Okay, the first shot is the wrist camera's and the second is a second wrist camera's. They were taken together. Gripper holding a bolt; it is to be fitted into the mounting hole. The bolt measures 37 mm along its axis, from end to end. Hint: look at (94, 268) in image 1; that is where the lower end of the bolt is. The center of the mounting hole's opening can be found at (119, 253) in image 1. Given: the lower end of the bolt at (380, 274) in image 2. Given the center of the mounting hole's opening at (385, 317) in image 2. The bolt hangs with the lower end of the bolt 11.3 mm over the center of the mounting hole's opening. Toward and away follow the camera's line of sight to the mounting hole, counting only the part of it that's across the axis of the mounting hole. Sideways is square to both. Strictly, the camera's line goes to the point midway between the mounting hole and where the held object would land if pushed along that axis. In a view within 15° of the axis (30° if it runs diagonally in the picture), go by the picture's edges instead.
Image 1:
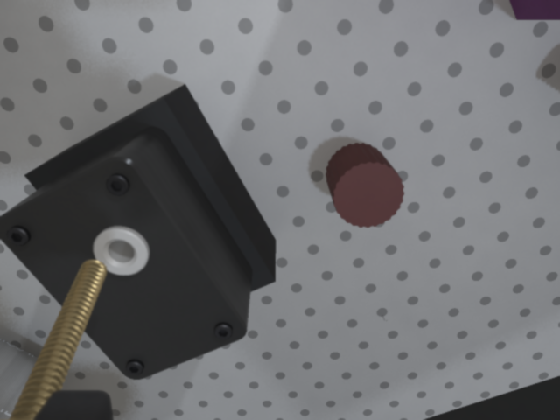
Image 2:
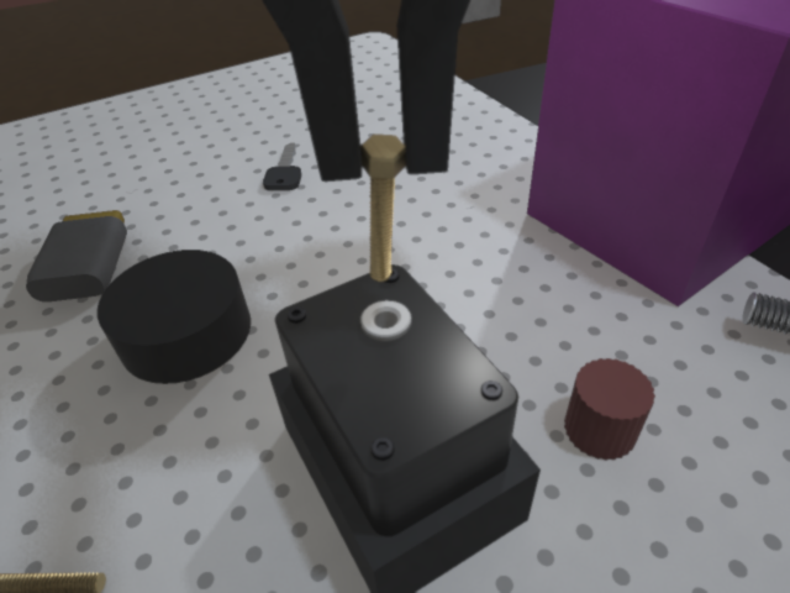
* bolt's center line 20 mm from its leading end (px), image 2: (381, 212)

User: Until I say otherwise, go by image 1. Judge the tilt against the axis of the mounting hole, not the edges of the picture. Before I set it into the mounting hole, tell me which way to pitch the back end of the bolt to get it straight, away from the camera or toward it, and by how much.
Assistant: Toward the camera by 4°

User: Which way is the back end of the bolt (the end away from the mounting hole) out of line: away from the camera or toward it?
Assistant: Away from the camera
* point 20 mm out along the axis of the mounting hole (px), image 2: (380, 254)
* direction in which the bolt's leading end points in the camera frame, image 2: [-0.04, 0.61, 0.79]

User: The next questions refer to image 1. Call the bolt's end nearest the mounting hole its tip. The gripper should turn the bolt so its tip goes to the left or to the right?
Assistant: So the tip goes to the right.
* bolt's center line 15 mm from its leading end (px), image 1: (68, 328)
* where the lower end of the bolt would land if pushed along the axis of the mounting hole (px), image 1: (115, 240)

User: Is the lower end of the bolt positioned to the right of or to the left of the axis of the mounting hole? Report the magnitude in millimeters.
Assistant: 2.5 mm left

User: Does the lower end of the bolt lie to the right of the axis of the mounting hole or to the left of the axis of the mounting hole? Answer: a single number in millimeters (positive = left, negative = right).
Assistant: +2.5

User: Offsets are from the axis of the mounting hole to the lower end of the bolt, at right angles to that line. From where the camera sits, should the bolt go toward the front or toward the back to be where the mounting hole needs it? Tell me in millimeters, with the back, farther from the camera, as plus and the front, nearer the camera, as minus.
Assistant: +2.4 mm

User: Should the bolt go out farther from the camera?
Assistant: Yes
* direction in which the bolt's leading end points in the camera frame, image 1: [-0.09, -0.55, 0.83]
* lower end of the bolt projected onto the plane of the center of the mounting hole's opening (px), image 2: (383, 307)
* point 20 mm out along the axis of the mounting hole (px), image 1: (81, 310)

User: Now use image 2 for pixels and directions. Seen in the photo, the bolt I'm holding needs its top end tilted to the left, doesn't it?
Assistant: Yes

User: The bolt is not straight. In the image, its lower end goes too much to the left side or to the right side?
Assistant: left
